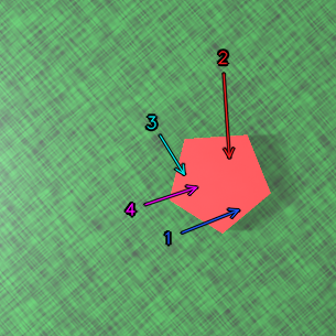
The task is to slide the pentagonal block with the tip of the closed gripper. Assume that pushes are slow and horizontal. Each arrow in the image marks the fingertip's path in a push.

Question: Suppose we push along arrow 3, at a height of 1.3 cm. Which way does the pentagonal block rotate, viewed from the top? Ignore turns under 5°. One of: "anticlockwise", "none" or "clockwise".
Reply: anticlockwise
